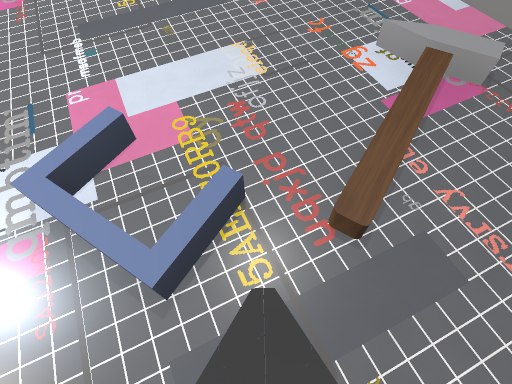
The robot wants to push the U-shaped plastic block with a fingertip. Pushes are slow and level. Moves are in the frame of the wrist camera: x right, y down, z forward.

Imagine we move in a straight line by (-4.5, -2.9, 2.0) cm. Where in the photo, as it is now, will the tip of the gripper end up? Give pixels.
(184, 236)

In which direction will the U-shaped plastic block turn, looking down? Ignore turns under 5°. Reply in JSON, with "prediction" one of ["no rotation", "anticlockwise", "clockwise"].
{"prediction": "no rotation"}

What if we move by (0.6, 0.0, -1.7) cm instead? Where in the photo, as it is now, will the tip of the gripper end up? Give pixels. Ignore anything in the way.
(277, 311)

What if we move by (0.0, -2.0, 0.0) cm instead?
(263, 259)

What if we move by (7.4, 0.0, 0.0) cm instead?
(406, 298)

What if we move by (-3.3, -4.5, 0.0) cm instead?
(199, 211)
